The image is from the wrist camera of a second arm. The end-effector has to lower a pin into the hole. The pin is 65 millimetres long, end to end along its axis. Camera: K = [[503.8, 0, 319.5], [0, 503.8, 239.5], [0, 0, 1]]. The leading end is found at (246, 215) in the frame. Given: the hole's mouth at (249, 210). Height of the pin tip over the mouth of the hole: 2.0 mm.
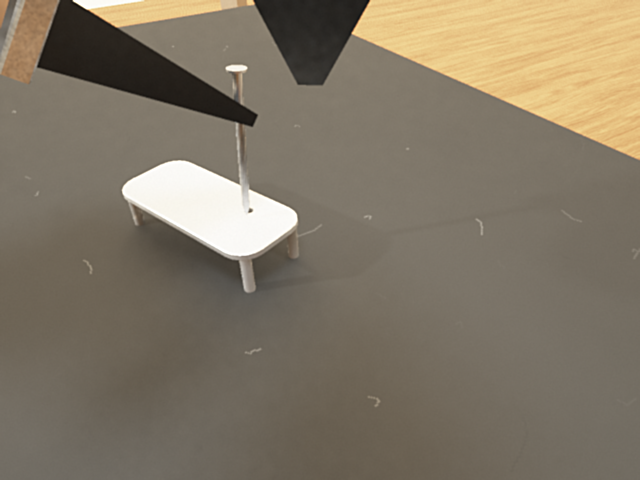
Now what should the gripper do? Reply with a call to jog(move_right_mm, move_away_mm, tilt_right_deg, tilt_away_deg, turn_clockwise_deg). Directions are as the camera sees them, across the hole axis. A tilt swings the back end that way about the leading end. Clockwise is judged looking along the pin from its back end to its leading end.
jog(1.4, 6.3, -4, -4, 0)
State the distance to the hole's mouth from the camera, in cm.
23.7 cm
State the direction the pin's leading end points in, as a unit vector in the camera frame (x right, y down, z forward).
[-0.02, 0.83, 0.55]
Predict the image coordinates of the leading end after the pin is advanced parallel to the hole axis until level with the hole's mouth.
(247, 218)
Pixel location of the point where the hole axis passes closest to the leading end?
(248, 206)
